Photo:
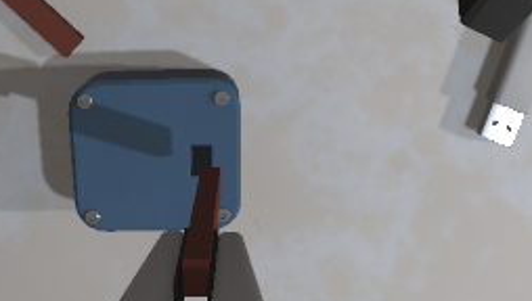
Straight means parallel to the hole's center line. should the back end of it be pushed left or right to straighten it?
right
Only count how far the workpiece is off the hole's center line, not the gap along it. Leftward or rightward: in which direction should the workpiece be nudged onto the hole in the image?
Leftward
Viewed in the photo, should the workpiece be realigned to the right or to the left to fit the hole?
Left
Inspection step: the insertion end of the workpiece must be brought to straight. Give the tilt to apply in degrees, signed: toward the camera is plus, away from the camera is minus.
-2°
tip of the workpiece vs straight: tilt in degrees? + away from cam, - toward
-2°
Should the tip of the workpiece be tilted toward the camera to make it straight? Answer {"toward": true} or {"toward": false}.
{"toward": false}
